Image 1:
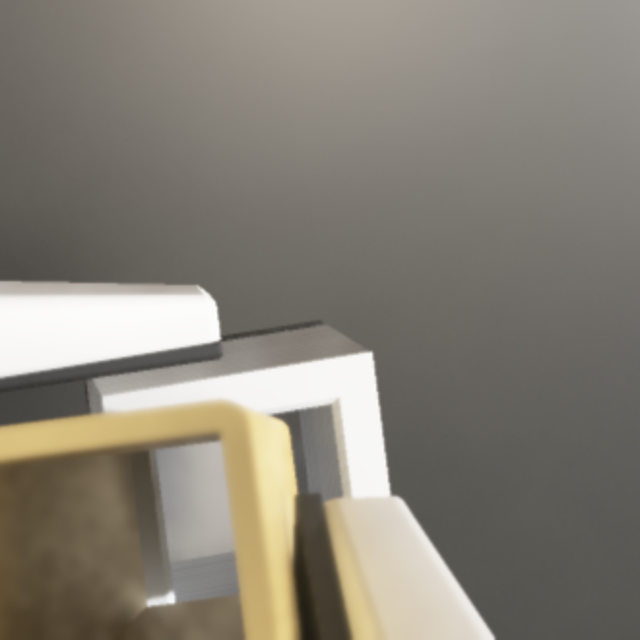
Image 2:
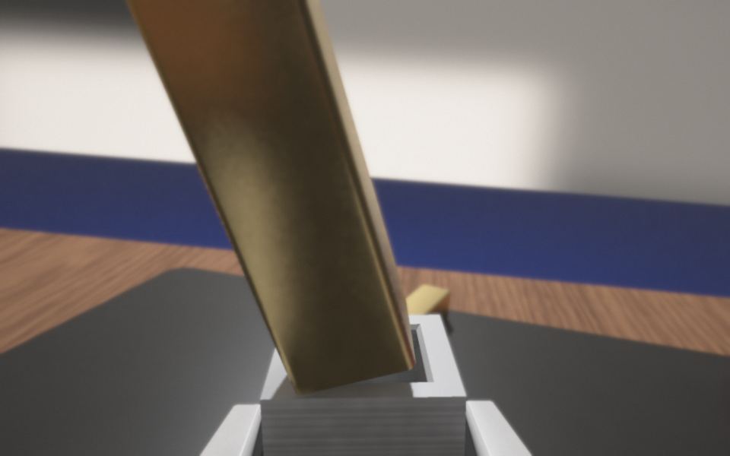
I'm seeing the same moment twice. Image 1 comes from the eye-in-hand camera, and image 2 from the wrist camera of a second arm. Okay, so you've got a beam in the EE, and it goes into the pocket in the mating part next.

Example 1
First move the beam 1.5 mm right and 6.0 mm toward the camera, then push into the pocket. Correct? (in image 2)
Not yet. That move goes the wrong way. Swing the beam's back end 15 degrees right and 13 degrees away from the camera, pivoting on its tip. Move the beam 1.5 mm right and 6.0 mm away from the camera. Then guide it straight in.
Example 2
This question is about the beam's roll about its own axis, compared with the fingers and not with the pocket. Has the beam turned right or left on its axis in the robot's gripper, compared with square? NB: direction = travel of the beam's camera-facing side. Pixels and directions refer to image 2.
Right
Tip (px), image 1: (211, 519)
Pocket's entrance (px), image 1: (256, 511)
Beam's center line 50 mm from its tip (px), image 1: (170, 550)
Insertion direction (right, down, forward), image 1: [-0.17, 0.01, 0.99]
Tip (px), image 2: (353, 342)
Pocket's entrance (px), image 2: (362, 351)
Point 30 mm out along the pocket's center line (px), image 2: (360, 189)
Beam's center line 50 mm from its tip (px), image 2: (252, 56)
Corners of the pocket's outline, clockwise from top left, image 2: (308, 327), (416, 325), (428, 379), (297, 381)
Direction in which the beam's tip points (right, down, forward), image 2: [0.26, 0.85, 0.45]
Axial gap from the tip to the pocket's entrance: 4.6 mm
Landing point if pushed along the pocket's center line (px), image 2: (354, 367)
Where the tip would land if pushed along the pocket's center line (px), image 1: (204, 508)
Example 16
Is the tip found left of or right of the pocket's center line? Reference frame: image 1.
Left
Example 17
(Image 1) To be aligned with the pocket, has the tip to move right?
Yes
